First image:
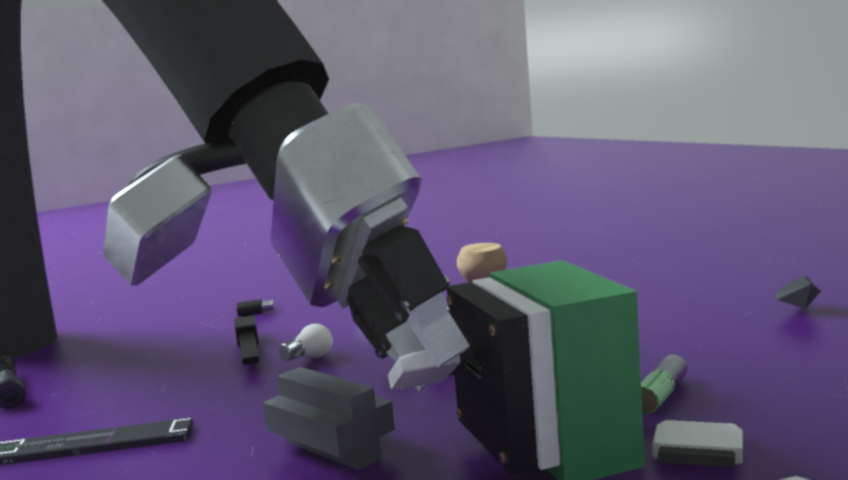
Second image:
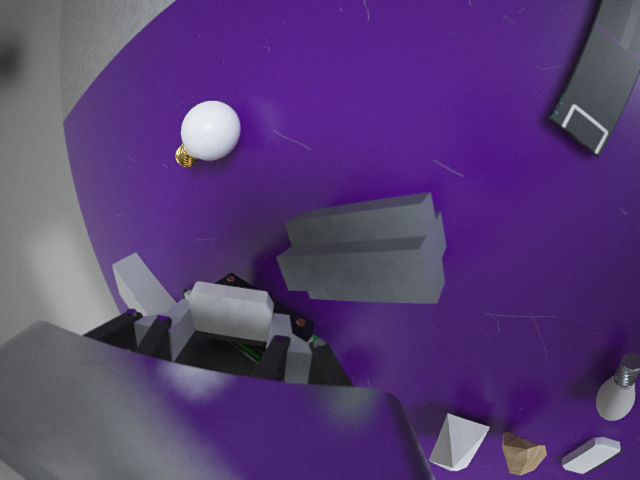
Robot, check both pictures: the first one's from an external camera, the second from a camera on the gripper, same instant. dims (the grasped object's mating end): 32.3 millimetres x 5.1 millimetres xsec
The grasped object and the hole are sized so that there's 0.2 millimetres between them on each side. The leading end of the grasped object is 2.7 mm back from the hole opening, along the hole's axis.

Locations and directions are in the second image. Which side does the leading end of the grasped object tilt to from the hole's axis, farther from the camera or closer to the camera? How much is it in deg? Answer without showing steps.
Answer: farther, 1.3 deg

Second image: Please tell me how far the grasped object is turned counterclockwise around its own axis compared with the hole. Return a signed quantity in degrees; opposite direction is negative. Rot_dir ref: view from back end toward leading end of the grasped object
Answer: 32.1

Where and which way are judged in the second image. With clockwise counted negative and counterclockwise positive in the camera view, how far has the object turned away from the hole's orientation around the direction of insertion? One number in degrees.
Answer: +32.1°
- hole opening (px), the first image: (467, 360)
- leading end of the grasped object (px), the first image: (463, 361)
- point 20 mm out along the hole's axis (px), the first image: (425, 369)
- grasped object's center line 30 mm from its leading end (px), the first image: (399, 372)
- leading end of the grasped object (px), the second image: (233, 338)
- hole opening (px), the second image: (239, 342)
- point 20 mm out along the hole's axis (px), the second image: (236, 316)
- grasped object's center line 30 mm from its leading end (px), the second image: (229, 295)
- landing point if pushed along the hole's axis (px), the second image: (234, 341)
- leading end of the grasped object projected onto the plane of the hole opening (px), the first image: (469, 359)
